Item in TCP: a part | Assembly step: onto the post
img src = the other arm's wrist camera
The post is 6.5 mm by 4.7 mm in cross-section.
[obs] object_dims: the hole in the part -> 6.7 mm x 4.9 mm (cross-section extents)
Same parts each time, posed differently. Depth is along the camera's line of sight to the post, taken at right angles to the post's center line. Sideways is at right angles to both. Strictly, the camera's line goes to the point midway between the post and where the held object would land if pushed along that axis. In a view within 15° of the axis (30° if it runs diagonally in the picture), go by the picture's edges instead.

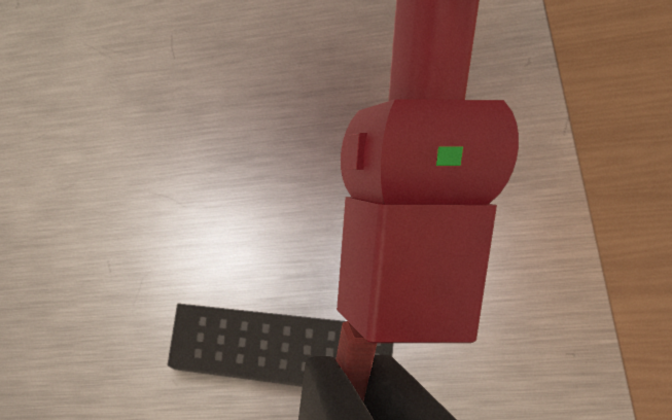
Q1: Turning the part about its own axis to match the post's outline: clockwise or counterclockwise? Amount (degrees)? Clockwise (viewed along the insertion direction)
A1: 0°

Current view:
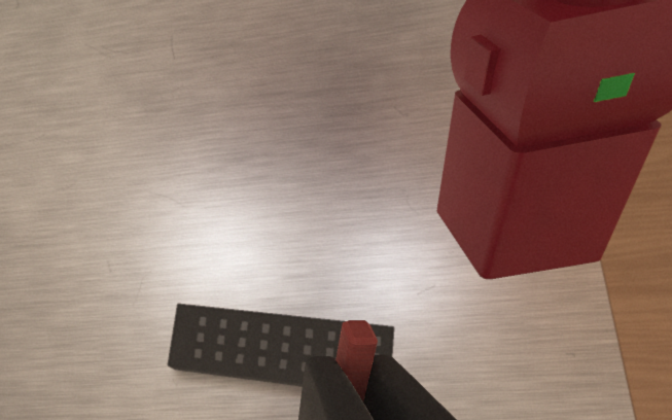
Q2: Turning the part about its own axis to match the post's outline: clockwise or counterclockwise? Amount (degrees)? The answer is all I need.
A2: Clockwise, 1°

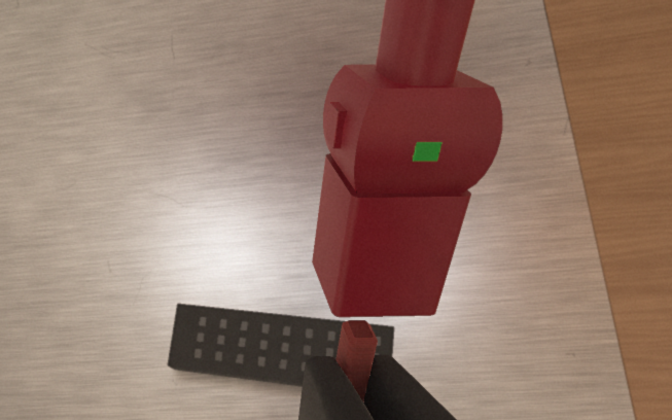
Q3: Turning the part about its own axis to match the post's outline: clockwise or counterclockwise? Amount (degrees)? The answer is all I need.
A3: 0°

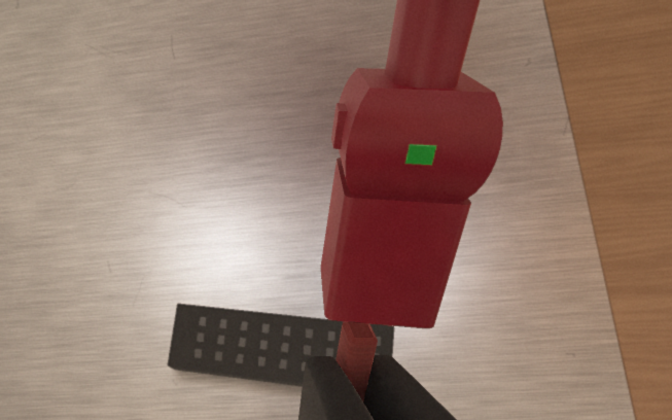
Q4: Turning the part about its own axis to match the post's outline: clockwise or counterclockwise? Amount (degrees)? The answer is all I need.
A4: Counterclockwise, 10°

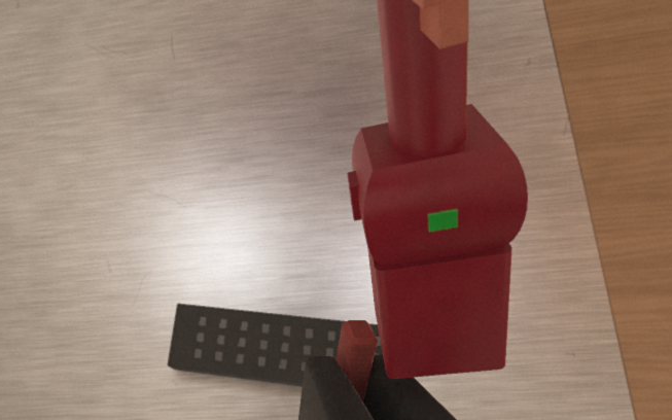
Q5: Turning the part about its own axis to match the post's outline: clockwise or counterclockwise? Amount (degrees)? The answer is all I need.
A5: Counterclockwise, 10°

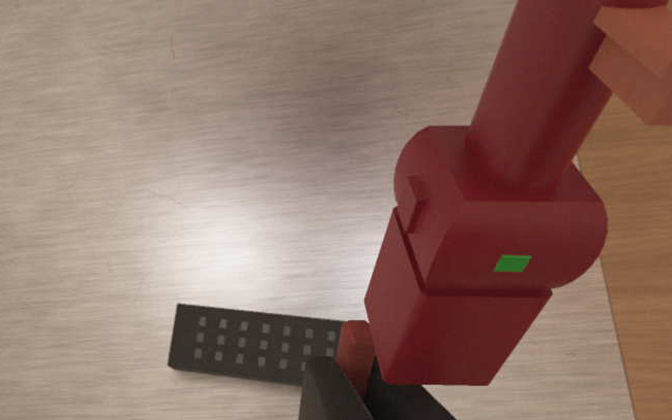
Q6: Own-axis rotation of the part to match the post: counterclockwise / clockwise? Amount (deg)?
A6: Counterclockwise, 3°
